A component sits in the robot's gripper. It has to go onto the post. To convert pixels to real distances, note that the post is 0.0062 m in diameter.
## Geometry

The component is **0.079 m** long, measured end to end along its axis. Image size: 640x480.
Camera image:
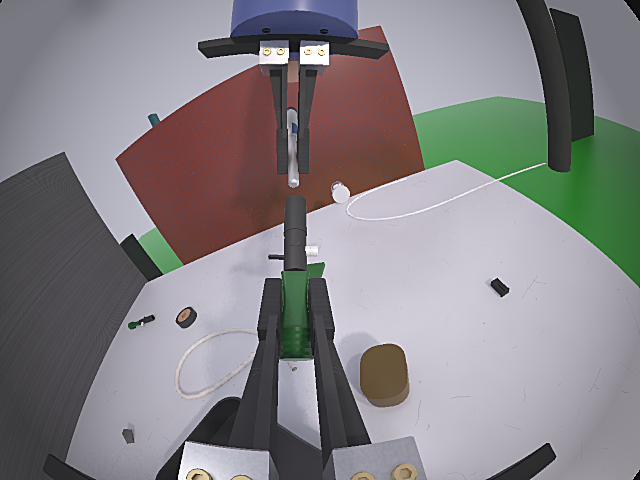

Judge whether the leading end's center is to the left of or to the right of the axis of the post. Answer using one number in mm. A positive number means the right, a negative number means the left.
1
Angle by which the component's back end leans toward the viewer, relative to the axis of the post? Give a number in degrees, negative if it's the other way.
-3
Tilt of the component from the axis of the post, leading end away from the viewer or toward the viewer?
Toward
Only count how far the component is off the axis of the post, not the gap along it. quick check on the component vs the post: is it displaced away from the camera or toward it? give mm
toward the camera, 3 mm
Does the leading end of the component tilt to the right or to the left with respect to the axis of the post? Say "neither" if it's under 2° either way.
Right
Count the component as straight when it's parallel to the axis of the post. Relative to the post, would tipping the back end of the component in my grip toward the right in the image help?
Yes
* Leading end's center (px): (295, 201)
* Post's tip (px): (293, 184)
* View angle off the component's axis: 48°
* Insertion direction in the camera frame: [-0.09, -0.83, 0.56]
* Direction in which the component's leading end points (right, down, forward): [-0.04, -0.85, 0.52]
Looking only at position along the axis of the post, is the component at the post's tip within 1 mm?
No
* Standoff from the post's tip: 17 mm
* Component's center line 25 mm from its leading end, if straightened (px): (297, 239)
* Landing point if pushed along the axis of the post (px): (294, 181)
